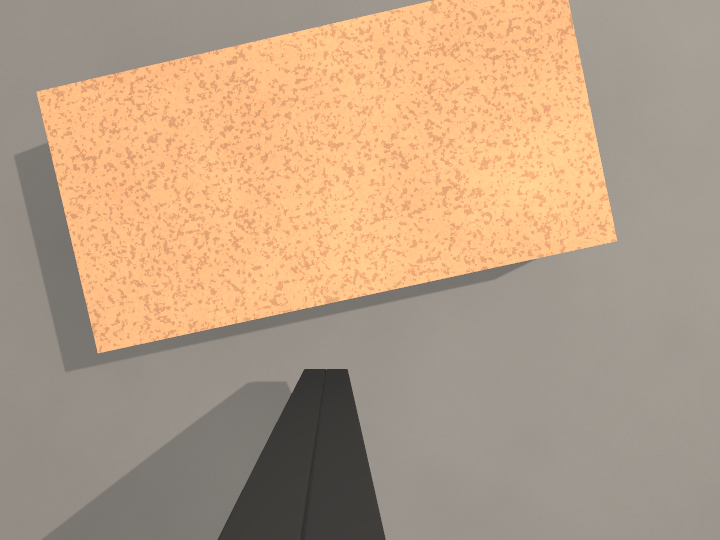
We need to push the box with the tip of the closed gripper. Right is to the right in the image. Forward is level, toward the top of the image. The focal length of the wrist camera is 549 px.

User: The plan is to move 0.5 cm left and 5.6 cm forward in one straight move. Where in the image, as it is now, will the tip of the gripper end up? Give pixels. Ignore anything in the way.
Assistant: [303, 137]

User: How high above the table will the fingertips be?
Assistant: 2.0 cm

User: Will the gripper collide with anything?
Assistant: Yes
